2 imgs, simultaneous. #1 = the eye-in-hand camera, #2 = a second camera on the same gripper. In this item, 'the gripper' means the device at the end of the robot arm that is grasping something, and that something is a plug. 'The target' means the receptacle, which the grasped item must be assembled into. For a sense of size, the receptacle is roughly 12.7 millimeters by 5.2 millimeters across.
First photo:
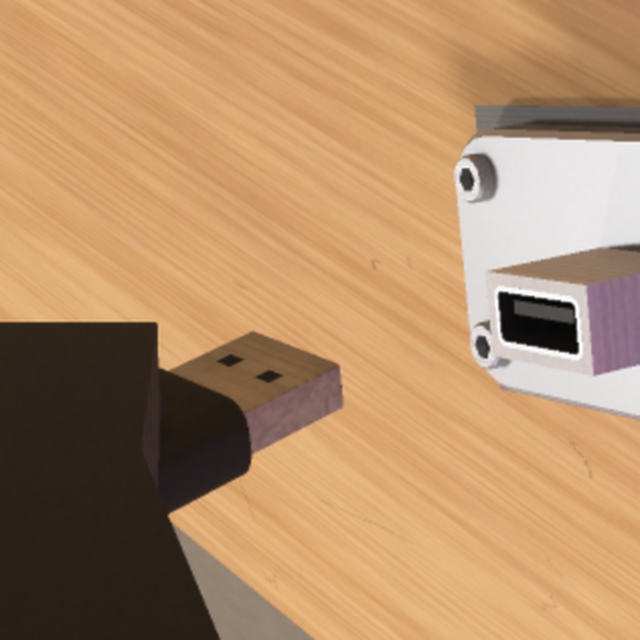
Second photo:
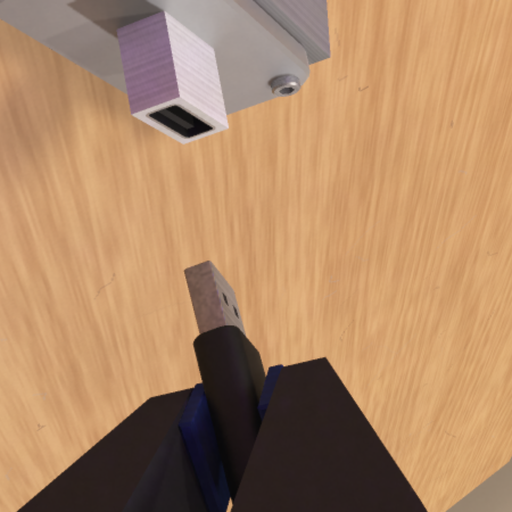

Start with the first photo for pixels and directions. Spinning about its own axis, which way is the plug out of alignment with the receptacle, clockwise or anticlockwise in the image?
It's out clockwise.

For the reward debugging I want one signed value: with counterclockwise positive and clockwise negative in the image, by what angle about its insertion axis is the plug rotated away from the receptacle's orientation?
-12°

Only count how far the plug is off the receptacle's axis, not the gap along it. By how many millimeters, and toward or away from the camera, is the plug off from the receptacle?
1 mm away from the camera.

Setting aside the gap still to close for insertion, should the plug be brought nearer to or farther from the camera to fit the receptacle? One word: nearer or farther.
nearer

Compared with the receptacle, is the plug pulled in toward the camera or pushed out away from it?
Pushed out

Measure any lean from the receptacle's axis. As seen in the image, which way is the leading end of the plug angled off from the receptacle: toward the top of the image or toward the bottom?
top

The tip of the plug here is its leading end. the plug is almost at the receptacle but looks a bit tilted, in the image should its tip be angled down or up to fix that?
its tip should be angled down.

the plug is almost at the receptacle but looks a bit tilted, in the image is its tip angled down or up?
its tip is angled up.

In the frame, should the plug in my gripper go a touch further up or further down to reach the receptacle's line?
down

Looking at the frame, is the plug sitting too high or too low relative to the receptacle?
Too high

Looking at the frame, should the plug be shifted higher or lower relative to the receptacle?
Lower

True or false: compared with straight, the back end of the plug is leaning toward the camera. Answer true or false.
true
